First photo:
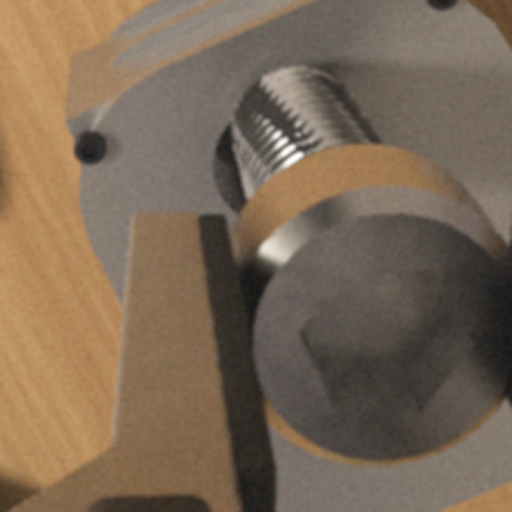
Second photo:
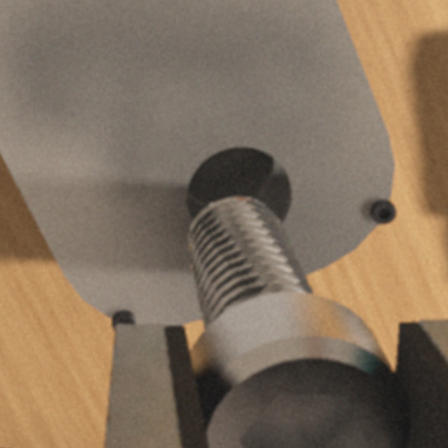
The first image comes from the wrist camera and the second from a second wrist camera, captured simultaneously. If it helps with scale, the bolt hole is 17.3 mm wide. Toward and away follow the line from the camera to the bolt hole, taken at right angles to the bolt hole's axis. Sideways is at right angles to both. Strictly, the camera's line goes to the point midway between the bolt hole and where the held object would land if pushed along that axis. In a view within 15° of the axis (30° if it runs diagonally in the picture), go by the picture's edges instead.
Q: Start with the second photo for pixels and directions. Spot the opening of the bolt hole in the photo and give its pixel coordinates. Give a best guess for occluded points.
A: (239, 197)
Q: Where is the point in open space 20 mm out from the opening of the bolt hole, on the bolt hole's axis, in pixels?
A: (261, 250)
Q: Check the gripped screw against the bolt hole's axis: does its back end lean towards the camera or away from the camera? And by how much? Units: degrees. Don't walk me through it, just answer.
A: Away, 2°
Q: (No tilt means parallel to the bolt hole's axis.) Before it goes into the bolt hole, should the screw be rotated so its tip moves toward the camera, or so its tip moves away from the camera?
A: It should be rotated so its tip moves away from the camera.
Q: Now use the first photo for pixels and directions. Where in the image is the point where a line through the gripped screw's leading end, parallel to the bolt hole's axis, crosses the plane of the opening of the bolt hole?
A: (291, 117)
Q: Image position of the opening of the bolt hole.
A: (282, 163)
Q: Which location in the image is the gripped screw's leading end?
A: (295, 126)
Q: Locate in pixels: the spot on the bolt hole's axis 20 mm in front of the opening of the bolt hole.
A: (308, 241)
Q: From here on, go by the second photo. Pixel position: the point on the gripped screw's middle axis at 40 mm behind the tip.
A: (287, 394)
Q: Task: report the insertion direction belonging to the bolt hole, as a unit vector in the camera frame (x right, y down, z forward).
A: [-0.04, -0.25, 0.97]
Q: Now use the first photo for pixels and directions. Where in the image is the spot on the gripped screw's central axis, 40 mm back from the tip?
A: (364, 287)
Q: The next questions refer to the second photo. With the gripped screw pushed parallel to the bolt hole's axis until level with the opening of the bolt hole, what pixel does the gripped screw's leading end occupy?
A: (231, 231)
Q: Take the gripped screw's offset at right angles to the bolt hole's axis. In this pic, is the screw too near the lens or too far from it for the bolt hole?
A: Too far
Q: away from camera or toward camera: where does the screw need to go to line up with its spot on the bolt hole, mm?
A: toward camera, 5 mm
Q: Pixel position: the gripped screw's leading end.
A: (234, 239)
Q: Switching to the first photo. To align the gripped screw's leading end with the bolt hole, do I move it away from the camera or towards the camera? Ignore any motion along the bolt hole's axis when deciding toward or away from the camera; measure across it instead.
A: Away
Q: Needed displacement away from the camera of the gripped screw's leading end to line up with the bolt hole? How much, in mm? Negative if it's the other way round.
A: 5
